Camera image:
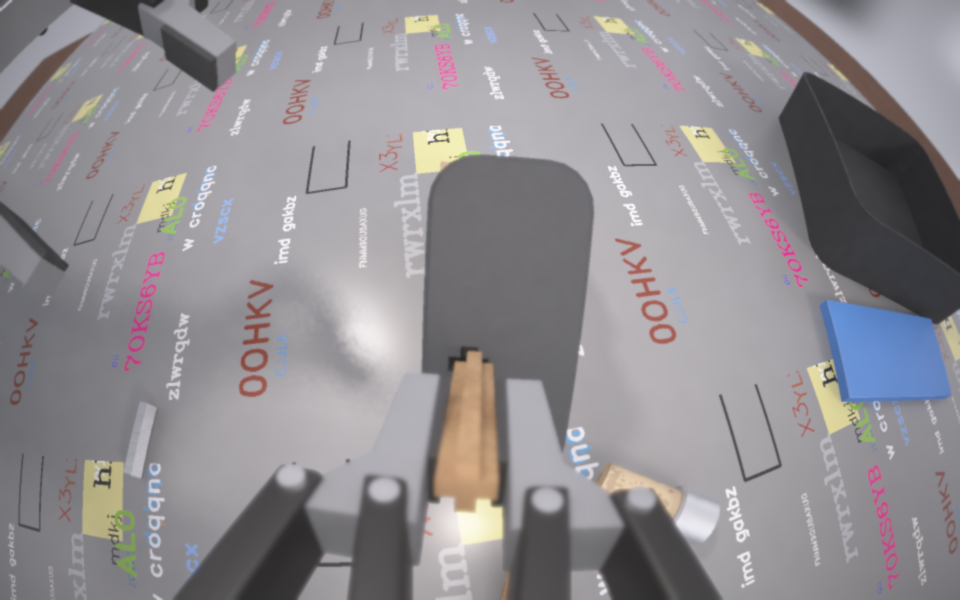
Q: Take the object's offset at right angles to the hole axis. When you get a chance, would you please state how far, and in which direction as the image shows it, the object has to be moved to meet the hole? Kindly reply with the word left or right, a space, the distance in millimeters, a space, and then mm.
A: left 1.5 mm

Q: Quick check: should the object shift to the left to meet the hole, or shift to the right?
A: It should shift to the left.

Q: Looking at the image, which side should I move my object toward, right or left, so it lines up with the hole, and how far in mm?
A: Left, 1.5 mm
